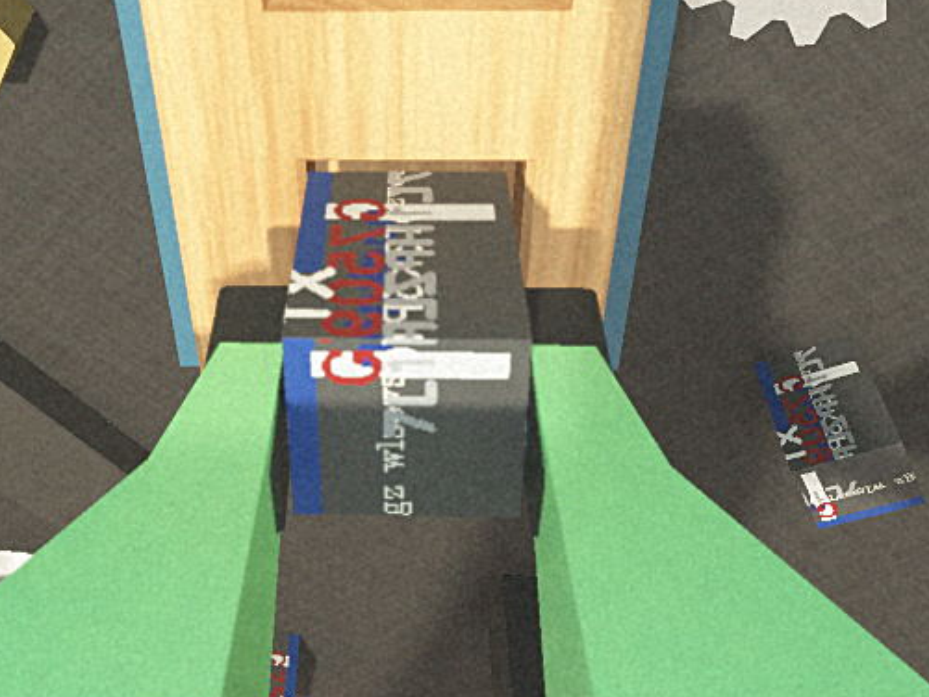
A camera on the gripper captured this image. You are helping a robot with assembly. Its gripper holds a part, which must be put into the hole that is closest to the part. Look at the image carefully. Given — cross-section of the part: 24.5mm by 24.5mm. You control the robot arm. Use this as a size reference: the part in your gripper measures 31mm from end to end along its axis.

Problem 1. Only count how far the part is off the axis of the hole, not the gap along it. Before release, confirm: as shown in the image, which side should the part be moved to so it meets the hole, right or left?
Right

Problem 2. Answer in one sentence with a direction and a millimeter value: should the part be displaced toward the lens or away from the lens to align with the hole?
It should be displaced 2.4 mm away from the lens.

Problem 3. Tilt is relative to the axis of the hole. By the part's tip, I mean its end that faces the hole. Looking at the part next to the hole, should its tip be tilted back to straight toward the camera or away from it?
Its tip should be tilted back toward the camera.

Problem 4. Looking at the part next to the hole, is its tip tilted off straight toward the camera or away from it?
Its tip is tilted off away from the camera.

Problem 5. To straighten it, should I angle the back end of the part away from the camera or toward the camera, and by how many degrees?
Away from the camera, 8 degrees
